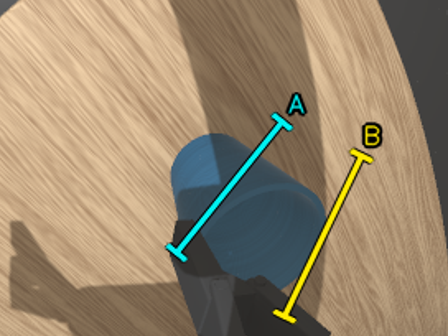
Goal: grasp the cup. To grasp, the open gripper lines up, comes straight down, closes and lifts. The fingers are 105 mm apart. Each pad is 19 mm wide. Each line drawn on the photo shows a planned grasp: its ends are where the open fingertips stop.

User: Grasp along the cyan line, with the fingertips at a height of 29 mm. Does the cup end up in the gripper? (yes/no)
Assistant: yes
